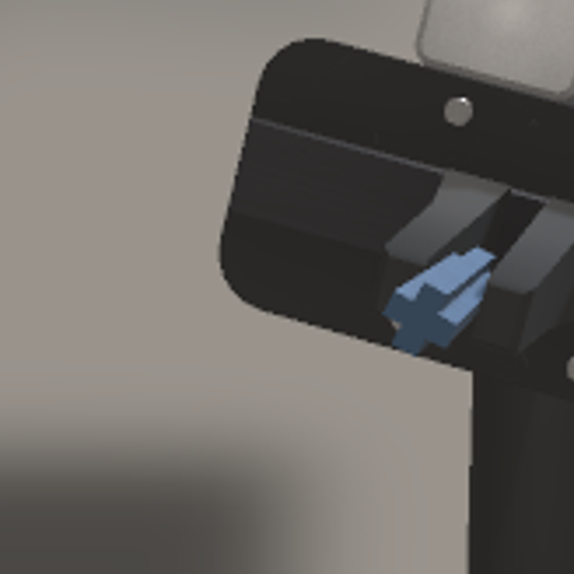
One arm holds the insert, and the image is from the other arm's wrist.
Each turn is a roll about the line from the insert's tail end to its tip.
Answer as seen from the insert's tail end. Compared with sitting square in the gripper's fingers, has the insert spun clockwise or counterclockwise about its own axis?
Counterclockwise
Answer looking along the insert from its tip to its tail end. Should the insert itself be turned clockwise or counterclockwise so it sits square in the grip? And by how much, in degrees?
Counterclockwise, 12.6°
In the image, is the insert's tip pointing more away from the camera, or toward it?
Toward
